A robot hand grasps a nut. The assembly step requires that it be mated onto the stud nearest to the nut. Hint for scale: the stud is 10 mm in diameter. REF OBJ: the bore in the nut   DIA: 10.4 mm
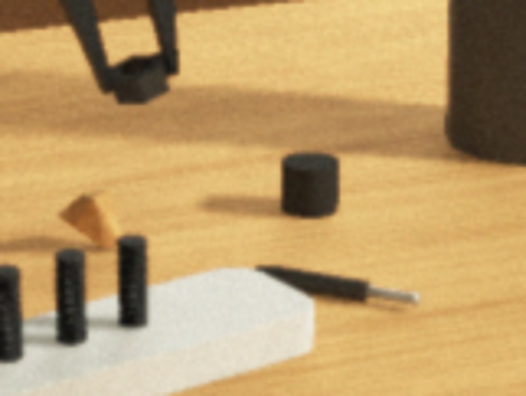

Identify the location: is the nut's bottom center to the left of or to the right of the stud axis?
right
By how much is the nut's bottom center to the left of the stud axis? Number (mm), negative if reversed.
-4
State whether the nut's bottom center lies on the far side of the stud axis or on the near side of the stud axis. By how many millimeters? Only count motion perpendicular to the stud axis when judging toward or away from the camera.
Unclear from this view: probably between 5 mm to the near side and 7 mm to the far side. A closer look or another angle would help.
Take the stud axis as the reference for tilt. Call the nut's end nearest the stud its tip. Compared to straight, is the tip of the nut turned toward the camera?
No
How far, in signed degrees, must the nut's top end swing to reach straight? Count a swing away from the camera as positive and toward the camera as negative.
+10°
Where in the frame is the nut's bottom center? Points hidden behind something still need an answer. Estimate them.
(142, 91)
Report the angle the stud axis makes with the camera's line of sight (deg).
69
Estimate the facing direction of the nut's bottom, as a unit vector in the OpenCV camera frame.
[0.28, 0.84, 0.46]
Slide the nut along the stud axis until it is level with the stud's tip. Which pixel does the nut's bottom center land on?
(144, 240)
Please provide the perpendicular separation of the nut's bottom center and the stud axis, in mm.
4
